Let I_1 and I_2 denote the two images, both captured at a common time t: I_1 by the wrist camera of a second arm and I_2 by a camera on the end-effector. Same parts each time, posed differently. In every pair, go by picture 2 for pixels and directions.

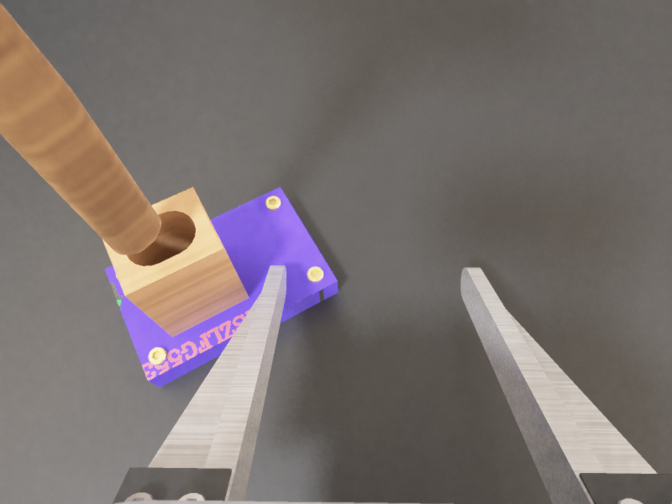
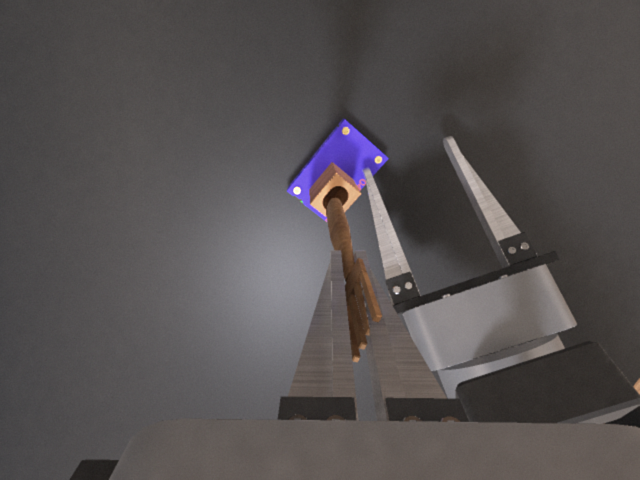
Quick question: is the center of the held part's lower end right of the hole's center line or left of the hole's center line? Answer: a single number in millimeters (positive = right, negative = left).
-2.7

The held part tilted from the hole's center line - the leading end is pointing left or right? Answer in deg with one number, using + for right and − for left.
0
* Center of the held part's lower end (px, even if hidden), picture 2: (332, 205)

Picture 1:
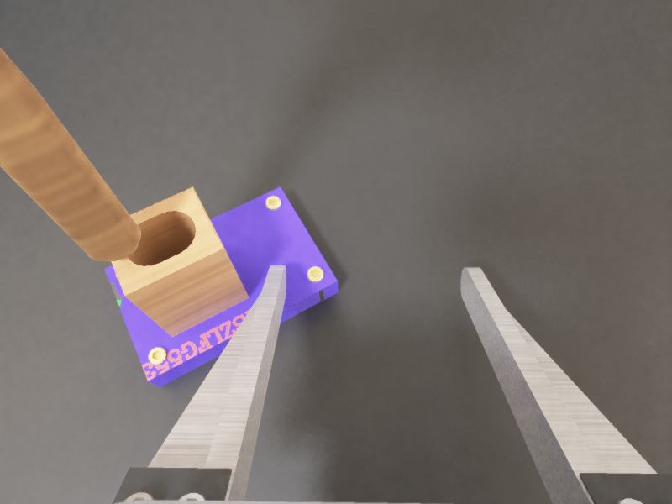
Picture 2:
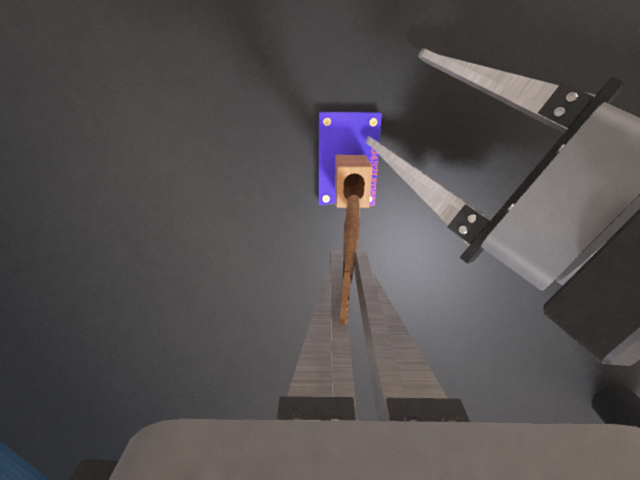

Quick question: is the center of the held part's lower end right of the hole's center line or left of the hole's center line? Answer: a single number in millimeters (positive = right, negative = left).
-2.5

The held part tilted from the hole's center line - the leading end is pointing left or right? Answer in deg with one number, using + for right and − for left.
+6
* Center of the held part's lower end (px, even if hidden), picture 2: (353, 202)

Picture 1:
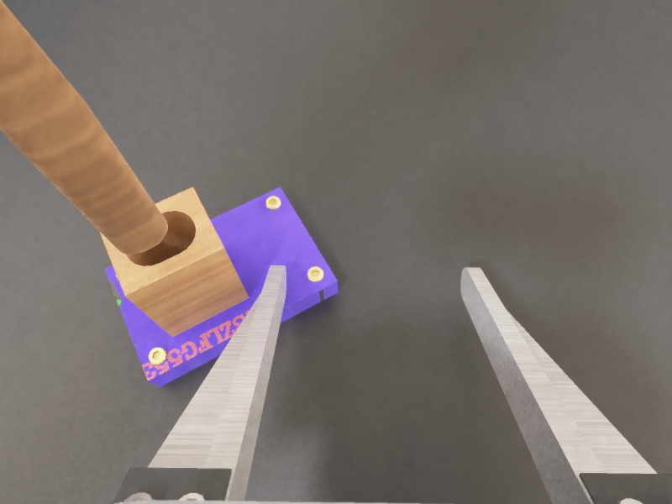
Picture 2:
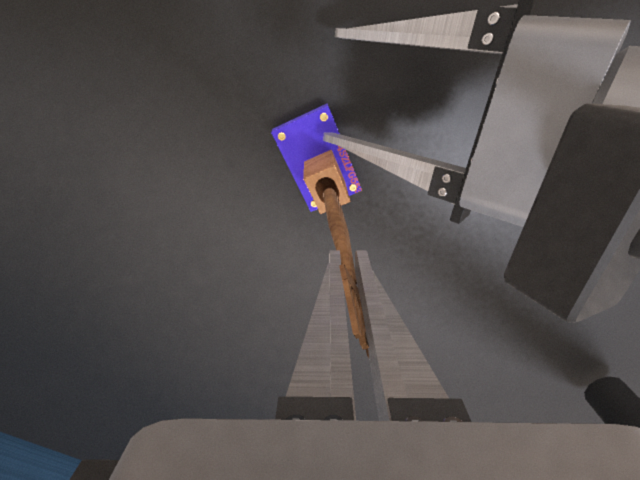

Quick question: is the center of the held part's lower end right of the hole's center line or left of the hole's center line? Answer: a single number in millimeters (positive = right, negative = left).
+1.6

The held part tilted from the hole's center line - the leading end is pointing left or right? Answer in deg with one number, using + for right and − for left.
-2
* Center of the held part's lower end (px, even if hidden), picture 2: (330, 195)
